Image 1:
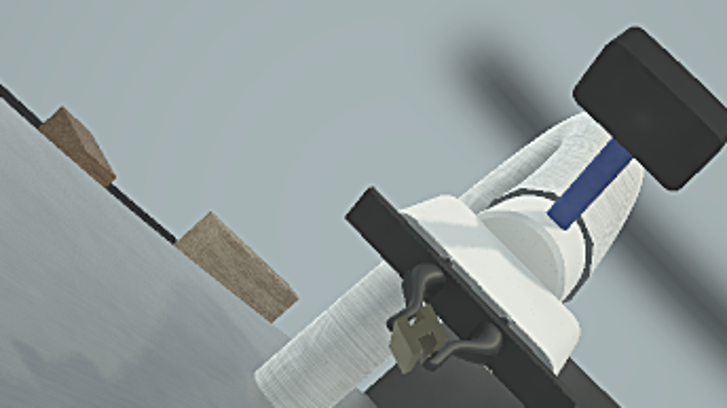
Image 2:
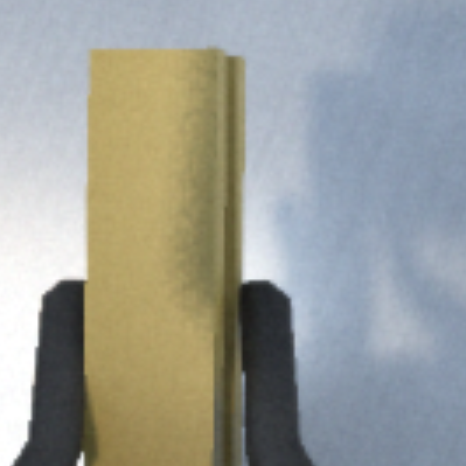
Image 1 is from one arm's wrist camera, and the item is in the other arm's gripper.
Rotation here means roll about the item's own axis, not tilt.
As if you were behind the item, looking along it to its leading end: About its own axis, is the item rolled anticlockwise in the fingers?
Yes
